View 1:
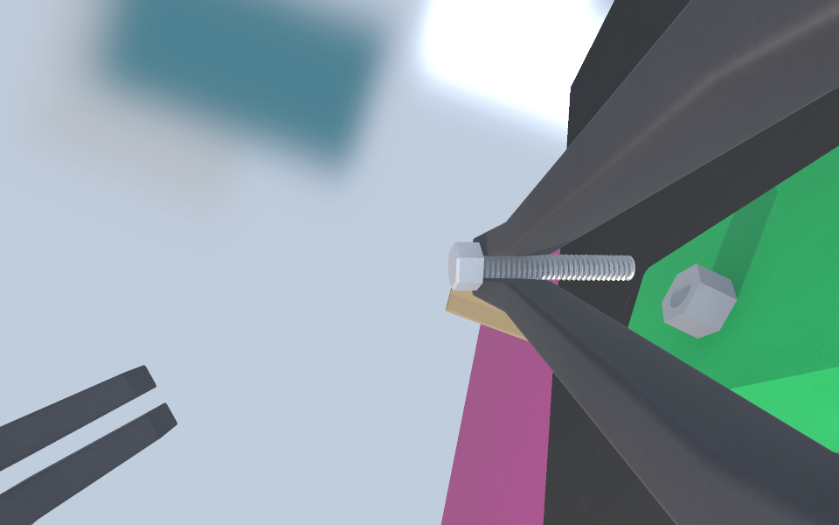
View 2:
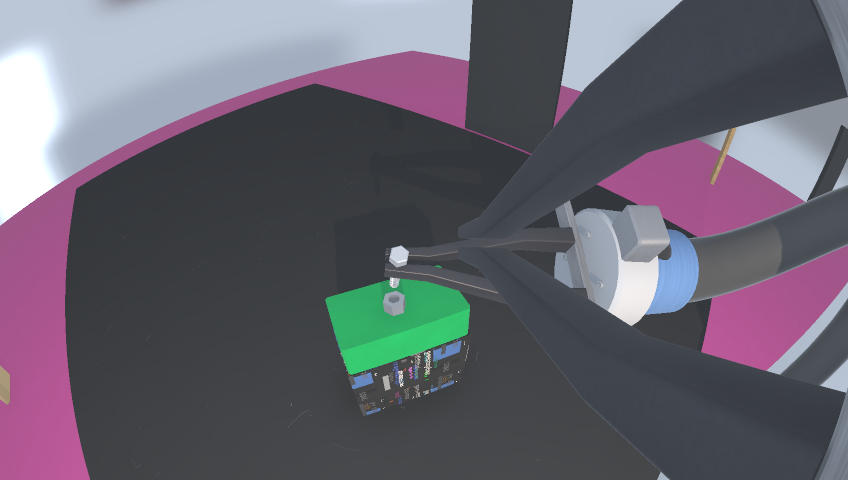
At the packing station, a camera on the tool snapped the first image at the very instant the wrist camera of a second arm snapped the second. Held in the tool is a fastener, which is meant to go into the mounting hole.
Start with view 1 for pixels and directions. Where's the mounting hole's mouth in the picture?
(680,293)
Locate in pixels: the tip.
(629,267)
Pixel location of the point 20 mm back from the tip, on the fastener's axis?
(546,267)
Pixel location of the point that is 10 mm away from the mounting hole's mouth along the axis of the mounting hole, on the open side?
(641,274)
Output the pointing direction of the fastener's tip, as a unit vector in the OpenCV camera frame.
[0.99, 0.01, 0.15]
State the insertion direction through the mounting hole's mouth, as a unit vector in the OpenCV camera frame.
[0.90, 0.44, -0.02]
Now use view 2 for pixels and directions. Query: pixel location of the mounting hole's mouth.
(393,298)
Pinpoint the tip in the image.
(393,283)
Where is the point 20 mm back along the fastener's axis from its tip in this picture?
(396,270)
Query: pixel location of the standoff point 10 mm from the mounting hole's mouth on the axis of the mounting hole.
(392,287)
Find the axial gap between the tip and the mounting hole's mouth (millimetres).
13.5
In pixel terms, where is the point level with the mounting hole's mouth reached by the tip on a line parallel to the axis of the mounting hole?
(395,298)
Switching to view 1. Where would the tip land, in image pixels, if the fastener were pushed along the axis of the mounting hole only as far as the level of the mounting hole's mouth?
(682,293)
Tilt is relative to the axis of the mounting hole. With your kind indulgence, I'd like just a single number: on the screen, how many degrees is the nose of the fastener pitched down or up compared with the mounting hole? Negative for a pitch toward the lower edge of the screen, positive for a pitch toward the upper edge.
+23°
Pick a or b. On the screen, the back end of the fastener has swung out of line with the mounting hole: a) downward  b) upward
a
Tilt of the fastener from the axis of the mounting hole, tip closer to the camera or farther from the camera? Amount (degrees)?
15° farther
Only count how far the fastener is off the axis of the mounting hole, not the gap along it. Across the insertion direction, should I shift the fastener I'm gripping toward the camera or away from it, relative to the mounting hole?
I should shift it away from the camera.
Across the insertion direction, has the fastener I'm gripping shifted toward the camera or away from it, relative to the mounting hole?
It has shifted toward the camera.
